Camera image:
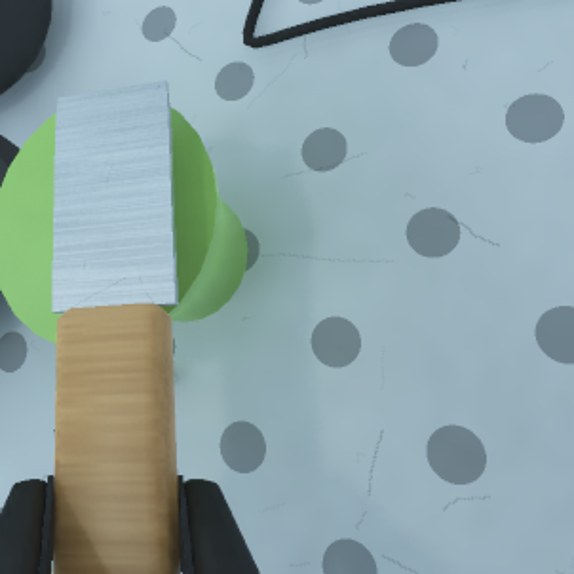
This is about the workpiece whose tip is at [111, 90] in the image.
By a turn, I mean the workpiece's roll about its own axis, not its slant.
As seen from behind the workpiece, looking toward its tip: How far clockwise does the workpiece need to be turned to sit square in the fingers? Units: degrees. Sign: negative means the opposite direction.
+19
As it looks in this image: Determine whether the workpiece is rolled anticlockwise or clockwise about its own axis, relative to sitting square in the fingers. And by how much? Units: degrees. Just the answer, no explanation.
Anticlockwise, 19°
